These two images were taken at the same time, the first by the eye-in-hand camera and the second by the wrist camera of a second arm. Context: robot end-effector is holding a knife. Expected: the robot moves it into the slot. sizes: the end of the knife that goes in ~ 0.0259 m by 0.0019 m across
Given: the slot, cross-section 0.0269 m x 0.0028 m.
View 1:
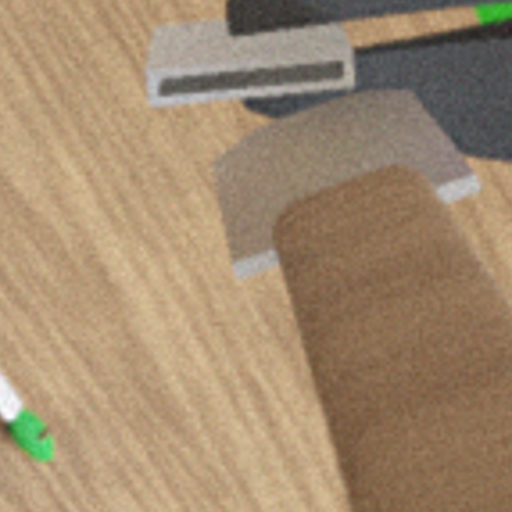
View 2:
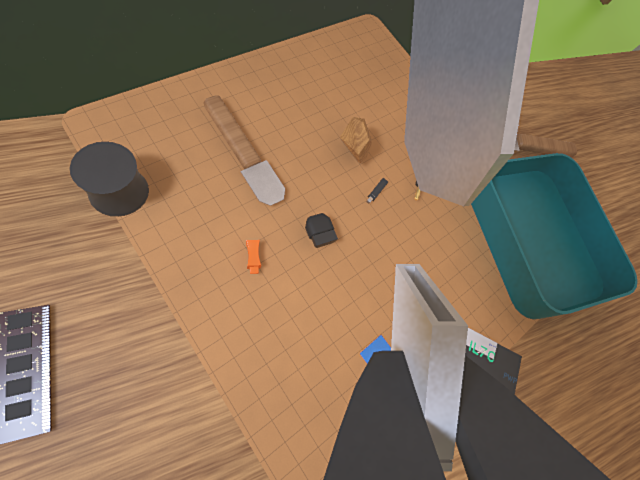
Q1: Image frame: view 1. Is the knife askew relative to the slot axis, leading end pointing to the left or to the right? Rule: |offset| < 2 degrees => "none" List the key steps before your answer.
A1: Leading end at (303, 114)
50 mm back along its center line: (374, 267)
If it were straight, that would be at (338, 273)
The difference has a component of 36.8 px to the right
At about 10.87 px/mm, that's 36.8 / 10.87 = 3.4 mm
Its tail end leans asin(3.4 / 50) = 4° that way, so its leading end points to the left
So: Left
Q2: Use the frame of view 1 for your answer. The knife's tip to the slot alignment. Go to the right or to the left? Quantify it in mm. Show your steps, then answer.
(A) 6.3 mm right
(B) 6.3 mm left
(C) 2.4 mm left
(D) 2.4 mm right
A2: Leading end at (303, 114), slot at (250, 78)
Gap along the axis ≈ 18.5 mm
Pushed straight in, it lands at (295, 75)
Its miss has a component of 44.5 px to the right
Scale that way ≈ 7.01 px/mm
Offset = 44.5 / 7.01 = 6.3 mm
So: B
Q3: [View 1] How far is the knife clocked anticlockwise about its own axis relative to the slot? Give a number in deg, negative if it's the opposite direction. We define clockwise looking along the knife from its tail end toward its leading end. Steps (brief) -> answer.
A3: Across its leading end, its midline runs from (256, 131) to (350, 96)
Matched to the slot, that would run from (253, 119) to (353, 108)
So it's rolled about 15° anticlockwise
So: +15
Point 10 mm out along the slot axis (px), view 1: (252, 98)
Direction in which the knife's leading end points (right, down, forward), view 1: [-0.07, -0.30, 0.95]
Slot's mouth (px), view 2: (424, 288)
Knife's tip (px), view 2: (441, 197)
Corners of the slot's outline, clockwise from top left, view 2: (402, 265), (415, 266), (456, 321), (438, 321)
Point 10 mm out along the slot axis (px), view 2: (428, 238)
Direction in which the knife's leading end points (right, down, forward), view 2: [0.00, 0.95, 0.31]
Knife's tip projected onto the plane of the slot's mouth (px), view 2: (432, 302)
